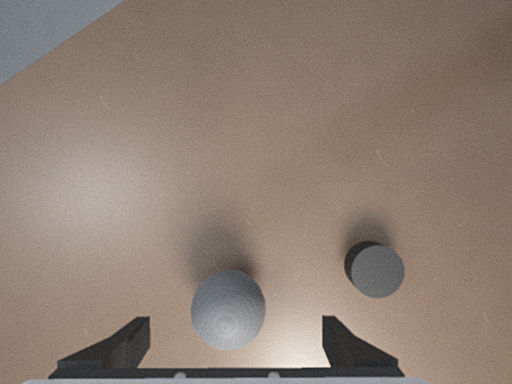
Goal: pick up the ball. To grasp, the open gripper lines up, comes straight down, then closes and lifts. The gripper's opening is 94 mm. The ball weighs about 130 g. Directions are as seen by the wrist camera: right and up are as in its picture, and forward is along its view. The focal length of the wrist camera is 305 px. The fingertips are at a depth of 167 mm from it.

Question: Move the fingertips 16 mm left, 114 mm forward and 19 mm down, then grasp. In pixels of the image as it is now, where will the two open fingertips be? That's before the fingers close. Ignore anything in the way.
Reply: [175, 295] and [277, 294]

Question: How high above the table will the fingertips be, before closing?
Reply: 57 mm

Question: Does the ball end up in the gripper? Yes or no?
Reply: No
